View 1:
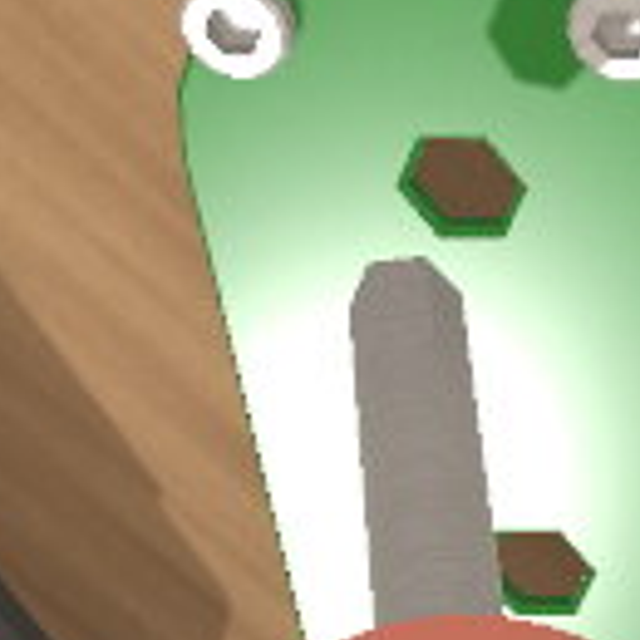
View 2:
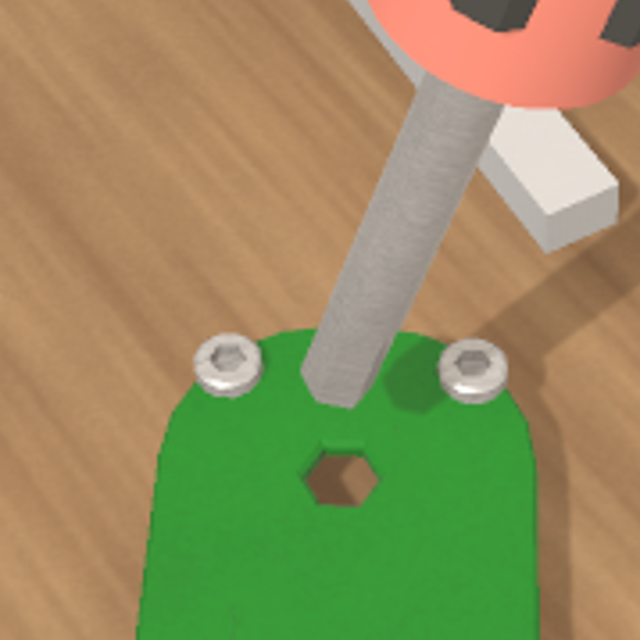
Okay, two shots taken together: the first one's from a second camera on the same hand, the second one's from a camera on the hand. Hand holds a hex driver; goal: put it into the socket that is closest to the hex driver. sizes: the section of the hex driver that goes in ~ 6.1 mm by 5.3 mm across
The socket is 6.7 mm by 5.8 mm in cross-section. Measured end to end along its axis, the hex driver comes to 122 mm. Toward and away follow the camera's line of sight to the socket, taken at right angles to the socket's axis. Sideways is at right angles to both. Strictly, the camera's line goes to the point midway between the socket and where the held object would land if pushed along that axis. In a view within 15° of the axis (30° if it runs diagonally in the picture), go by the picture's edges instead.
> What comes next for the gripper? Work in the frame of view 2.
Swing the hex driver's tail end 17° to the left and 3° away from the viewer, pivoting on its tip. Then slide it straight in.
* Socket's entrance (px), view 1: [461, 187]
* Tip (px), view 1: [405, 297]
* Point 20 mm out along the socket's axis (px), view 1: [372, 356]
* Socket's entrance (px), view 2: [341, 473]
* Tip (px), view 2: [334, 381]
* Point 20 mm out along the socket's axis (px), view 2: [331, 329]
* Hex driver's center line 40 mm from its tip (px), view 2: [476, 62]
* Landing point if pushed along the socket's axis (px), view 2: [341, 474]
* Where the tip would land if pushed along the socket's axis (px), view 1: [462, 189]
